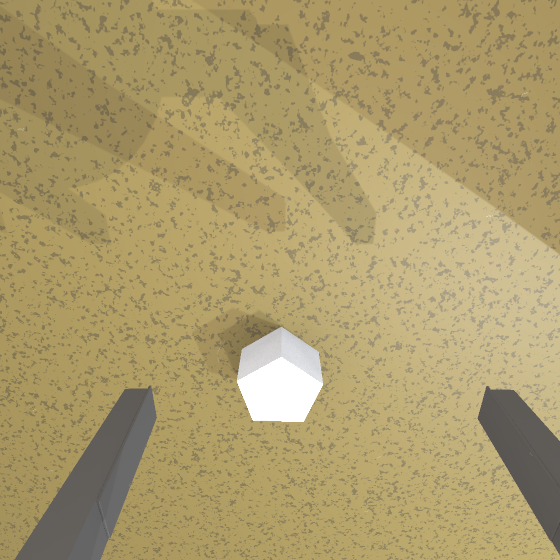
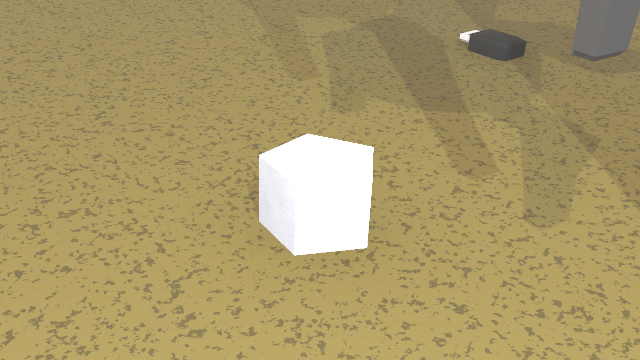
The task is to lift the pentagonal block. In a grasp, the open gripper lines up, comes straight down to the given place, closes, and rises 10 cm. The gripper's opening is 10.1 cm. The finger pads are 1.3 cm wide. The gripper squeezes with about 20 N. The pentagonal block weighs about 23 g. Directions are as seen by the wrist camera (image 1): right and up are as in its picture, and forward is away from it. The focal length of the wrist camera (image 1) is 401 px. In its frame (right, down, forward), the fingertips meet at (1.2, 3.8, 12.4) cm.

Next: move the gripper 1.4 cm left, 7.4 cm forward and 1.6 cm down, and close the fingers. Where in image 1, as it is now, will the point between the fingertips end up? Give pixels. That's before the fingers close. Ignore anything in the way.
(274, 389)

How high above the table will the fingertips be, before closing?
1.3 cm

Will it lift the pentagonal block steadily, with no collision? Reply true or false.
true

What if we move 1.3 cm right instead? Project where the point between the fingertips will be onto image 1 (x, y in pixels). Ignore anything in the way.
(360, 402)

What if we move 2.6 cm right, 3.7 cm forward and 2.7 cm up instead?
(373, 306)

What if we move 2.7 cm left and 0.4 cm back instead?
(229, 406)

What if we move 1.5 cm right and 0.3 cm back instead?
(366, 405)
